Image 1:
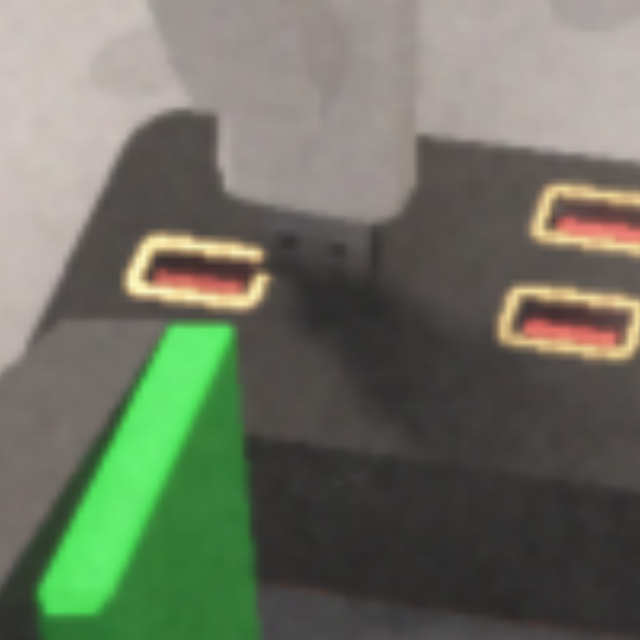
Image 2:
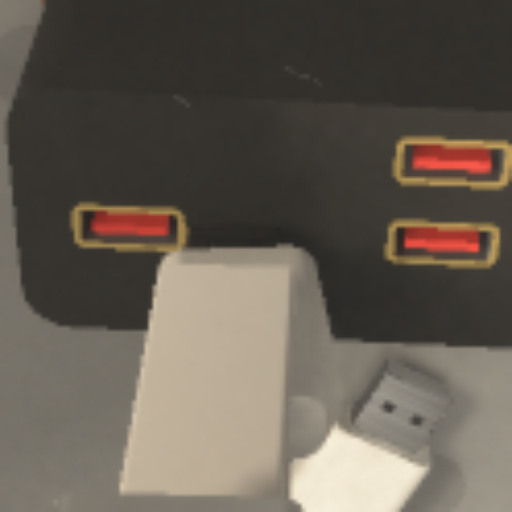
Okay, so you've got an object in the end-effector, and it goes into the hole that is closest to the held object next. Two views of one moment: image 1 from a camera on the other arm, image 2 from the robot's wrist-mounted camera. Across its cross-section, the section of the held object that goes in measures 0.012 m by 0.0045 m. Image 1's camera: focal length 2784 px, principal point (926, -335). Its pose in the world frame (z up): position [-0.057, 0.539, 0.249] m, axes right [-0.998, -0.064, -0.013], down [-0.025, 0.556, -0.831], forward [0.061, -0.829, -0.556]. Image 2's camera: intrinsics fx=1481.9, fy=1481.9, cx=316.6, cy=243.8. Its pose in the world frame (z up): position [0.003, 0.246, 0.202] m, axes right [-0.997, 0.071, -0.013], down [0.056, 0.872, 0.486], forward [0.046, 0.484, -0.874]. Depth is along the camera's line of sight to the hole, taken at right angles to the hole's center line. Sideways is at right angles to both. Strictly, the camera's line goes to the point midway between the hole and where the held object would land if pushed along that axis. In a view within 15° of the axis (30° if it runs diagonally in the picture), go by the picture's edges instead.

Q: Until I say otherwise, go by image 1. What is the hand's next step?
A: Tilt the object's rear end 13 deg to the left and 8 deg nearer to the camera, pivoting on its tip. Move the object 11.4 mm to the left and 7.5 mm further from the camera. Then guide it straight in.
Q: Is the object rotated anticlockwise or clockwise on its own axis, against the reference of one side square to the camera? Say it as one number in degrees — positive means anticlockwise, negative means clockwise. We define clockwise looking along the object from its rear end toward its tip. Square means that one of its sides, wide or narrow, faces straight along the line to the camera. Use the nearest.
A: -19
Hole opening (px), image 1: (200, 272)
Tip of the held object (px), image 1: (320, 271)
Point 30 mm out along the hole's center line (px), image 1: (133, 95)
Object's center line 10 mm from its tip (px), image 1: (319, 198)
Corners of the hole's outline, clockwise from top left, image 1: (153, 244), (265, 259), (248, 300), (134, 284)
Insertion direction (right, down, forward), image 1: [0.04, 0.73, 0.68]
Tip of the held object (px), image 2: (232, 240)
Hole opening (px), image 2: (129, 228)
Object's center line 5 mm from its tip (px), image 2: (234, 257)
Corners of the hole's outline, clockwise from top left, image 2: (79, 209), (177, 214), (178, 246), (81, 241)
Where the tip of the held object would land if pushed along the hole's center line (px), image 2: (233, 229)
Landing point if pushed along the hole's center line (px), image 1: (324, 283)
